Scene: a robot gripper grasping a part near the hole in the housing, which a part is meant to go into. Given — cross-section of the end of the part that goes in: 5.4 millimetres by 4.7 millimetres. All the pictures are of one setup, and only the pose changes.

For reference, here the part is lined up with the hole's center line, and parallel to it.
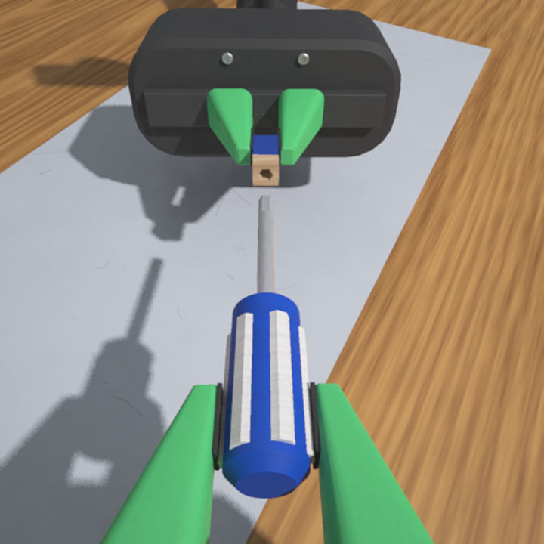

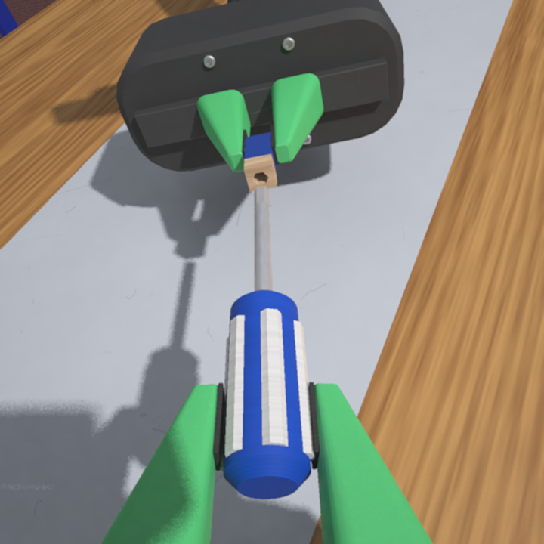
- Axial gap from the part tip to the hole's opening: 4 mm

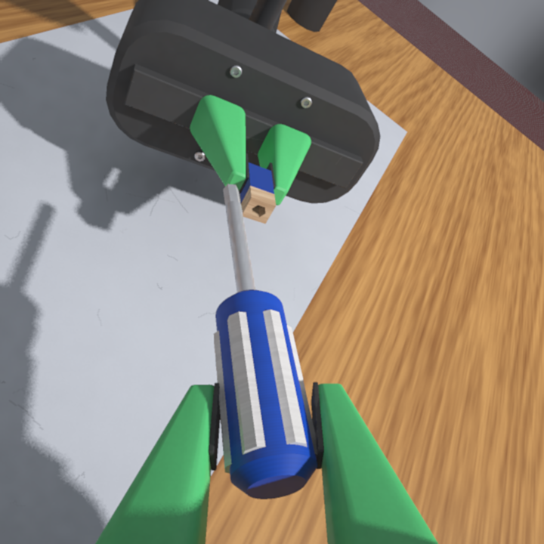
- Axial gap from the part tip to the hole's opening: 3 mm

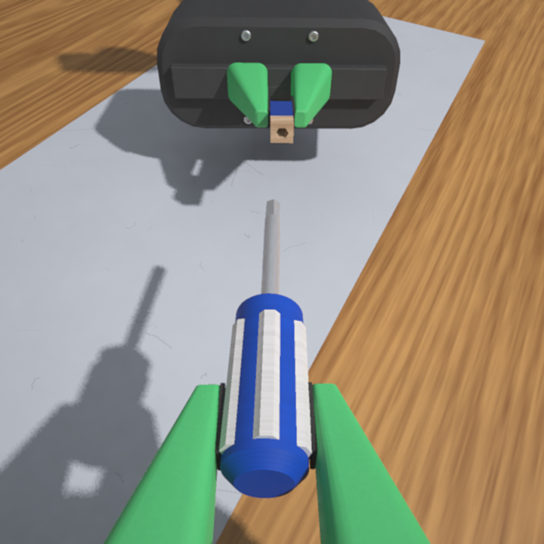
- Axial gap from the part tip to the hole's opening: 52 mm

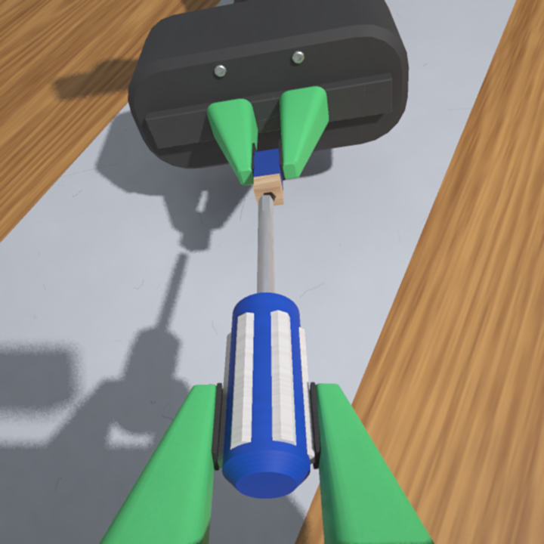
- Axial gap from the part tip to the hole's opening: 8 mm

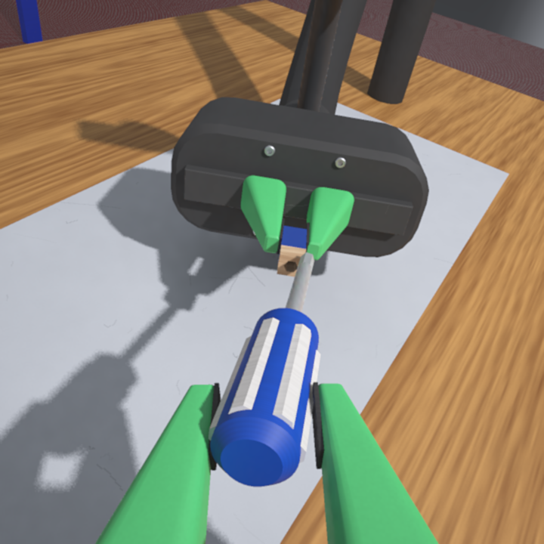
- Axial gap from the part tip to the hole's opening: 1 mm

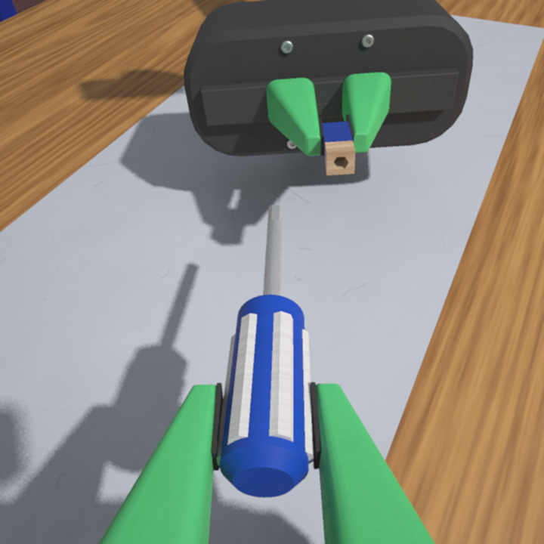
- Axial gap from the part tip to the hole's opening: 7 mm

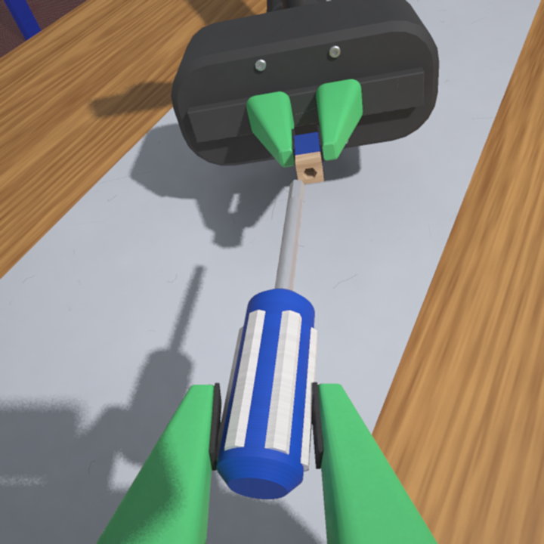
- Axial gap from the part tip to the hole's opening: 21 mm
